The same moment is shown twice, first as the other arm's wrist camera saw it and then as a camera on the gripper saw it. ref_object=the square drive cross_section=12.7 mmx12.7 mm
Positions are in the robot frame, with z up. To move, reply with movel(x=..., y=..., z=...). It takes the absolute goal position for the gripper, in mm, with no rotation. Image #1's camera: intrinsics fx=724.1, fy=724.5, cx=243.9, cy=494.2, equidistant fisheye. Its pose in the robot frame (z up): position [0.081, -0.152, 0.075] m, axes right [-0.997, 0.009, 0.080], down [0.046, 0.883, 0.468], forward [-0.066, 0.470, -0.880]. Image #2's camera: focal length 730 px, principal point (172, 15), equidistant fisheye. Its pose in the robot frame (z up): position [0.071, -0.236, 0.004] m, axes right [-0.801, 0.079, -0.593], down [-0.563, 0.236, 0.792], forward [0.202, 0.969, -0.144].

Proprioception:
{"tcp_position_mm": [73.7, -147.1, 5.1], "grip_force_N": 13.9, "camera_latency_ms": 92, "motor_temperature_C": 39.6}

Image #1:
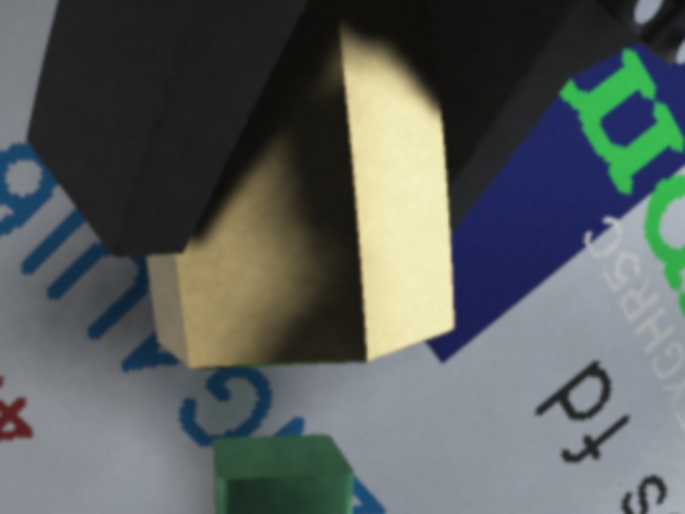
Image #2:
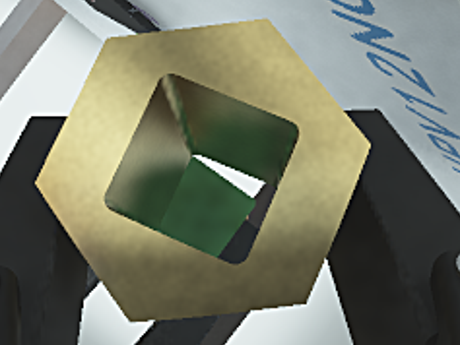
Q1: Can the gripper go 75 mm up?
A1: movel(x=73.7, y=-147.1, z=80.1)

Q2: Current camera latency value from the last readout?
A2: 92 ms
